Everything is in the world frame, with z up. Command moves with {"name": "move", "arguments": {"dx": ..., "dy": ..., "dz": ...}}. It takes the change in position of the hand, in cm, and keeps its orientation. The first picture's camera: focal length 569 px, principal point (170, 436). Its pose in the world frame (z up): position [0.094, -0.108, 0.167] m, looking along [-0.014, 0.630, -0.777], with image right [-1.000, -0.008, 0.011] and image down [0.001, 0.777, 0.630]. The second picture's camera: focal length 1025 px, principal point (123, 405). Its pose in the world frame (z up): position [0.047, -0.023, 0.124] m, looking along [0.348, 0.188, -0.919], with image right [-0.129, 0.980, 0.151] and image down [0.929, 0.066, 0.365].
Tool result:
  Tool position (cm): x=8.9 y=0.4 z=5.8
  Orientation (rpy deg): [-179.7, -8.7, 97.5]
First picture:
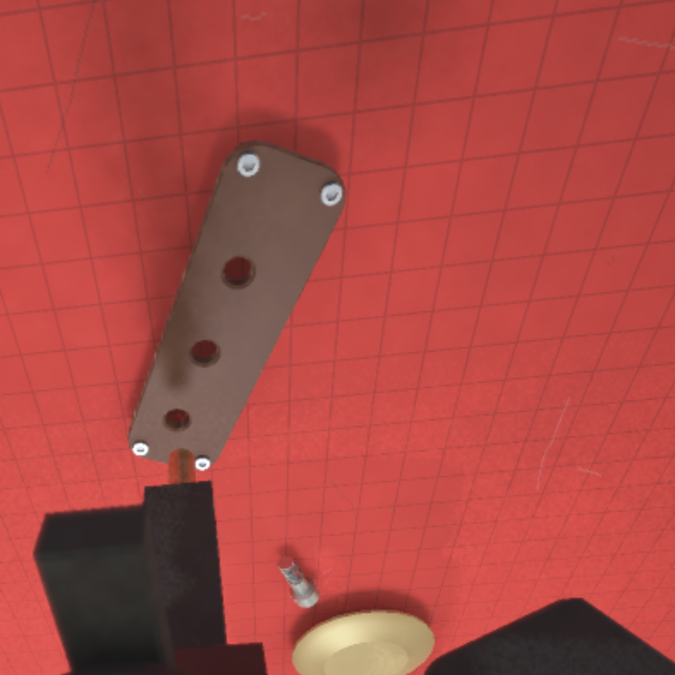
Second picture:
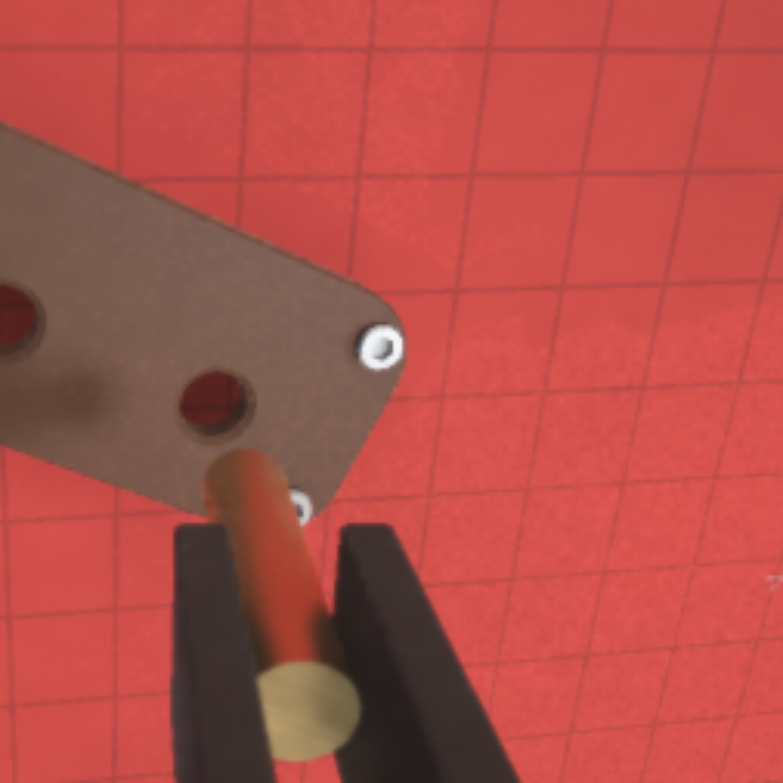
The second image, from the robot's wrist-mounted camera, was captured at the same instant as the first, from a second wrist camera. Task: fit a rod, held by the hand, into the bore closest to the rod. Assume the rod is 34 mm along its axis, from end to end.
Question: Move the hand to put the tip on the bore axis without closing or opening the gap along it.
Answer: {"name": "move", "arguments": {"dx": 0.1, "dy": 0.3, "dz": 0.0}}
